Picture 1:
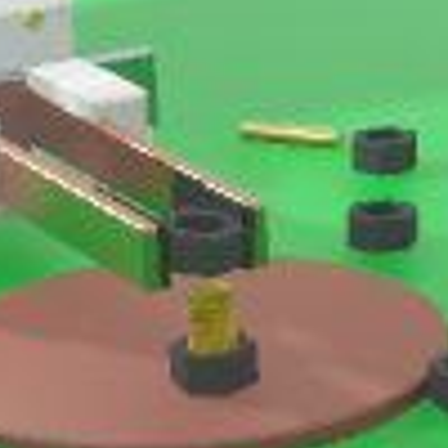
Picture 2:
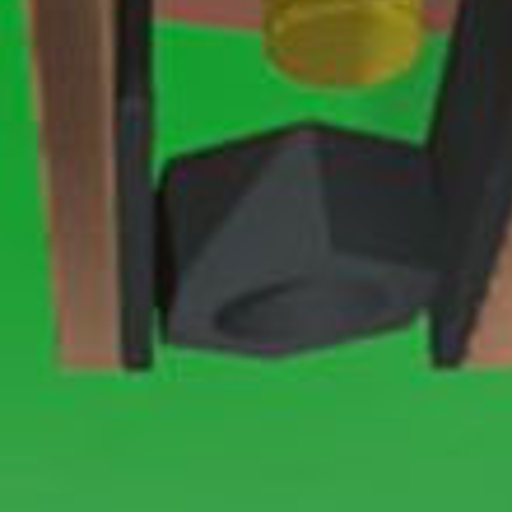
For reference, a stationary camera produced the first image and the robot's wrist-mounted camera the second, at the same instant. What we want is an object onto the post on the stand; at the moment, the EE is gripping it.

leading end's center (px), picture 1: [197, 262]
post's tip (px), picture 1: [208, 287]
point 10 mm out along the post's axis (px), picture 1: [206, 241]
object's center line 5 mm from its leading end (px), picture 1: [199, 239]
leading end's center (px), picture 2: [281, 180]
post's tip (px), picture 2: [343, 50]
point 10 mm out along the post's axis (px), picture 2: [352, 195]
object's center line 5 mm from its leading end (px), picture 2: [292, 256]
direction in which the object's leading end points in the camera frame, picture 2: [-0.12, -0.94, 0.33]
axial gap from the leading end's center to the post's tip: 7 mm
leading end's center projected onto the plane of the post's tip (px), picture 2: [277, 79]
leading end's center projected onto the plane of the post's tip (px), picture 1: [199, 295]

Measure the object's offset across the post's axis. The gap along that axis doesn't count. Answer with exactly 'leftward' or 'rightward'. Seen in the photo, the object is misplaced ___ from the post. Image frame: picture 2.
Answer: leftward

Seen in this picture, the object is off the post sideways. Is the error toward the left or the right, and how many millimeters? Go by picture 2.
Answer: Toward the left, 4 mm

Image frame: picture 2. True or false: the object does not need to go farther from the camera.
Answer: True

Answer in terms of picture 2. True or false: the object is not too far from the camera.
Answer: False

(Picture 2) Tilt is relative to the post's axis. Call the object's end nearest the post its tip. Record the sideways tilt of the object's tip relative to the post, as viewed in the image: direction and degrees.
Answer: Left, 5°

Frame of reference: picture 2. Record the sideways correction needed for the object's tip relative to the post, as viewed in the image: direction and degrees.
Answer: Right, 5°

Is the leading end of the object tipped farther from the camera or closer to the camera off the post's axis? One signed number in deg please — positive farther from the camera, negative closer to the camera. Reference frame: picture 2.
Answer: -6

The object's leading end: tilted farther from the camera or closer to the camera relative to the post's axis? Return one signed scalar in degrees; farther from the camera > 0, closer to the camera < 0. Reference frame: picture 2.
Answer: -6
